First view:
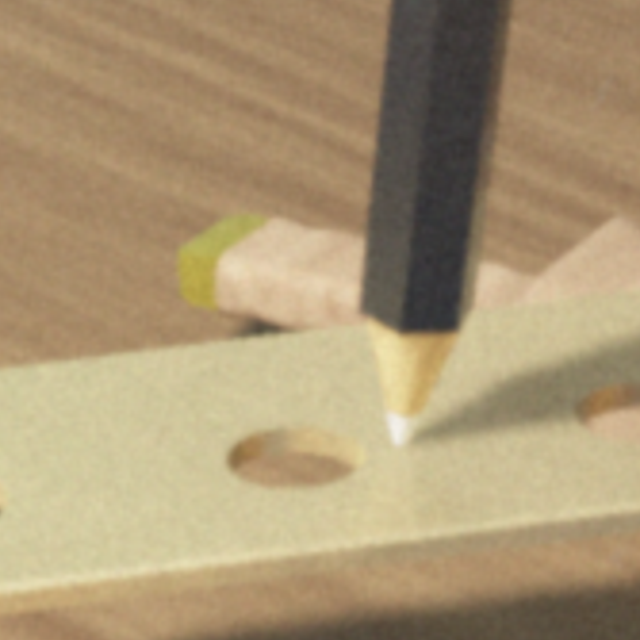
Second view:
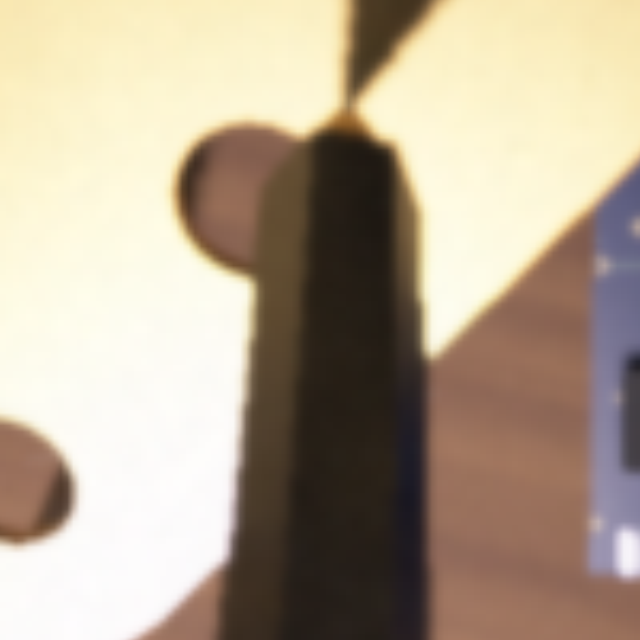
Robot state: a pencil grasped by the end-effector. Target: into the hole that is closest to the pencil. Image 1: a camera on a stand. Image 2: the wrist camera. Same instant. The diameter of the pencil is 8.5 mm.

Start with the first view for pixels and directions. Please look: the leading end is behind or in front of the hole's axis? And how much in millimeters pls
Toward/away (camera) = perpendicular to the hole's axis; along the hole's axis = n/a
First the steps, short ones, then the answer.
The first view: leading end at (400, 441), hole at (294, 457)
The second view: leading end at (347, 109), hole at (257, 204)
Let g be the gap along the axis, d the offset away from the first view's camera, and s the offset to the right in the first view
s ≈ 7.6 mm
In the first view it looks 0.9 mm out along the axis: 0.89 g + 0.46 d - 0.01 s = 0.9
In the second view it looks 2.8 mm across the axis (right is positive): -0.84 d + 0.54 s = 2.8
Solving: g = 0.3 mm, d = 1.6 mm
=> Behind, 1.6 mm

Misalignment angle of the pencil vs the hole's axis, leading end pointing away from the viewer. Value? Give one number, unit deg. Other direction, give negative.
+3

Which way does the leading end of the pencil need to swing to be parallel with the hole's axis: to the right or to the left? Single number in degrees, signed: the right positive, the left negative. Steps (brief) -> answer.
Leading end at (400, 441)
30 mm back along its center line: (444, 61)
If it were straight, that would be at (393, 51)
The difference has a component of 50.6 px to the right
At about 14.8 px/mm, that's 50.6 / 14.8 = 3.4 mm
Its rear end leans asin(3.4 / 30) = 7° that way, so its leading end points to the left
=> +7

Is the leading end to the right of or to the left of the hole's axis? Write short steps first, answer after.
Leading end at (400, 441), hole at (294, 457)
Gap along the axis ≈ 0.2 mm
Pushed straight in, it lands at (400, 444)
Its miss has a component of 106.8 px to the right
Scale that way ≈ 14.02 px/mm
Offset = 106.8 / 14.02 = 7.6 mm
=> Right
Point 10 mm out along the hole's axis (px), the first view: (290, 331)
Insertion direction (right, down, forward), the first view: [0.08, 0.88, 0.47]
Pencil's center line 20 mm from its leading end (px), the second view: (339, 288)
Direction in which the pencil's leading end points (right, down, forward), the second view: [0.01, -0.67, 0.74]
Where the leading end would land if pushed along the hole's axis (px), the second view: (347, 108)

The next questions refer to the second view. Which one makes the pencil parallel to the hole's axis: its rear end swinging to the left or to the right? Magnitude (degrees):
Left, 6 degrees
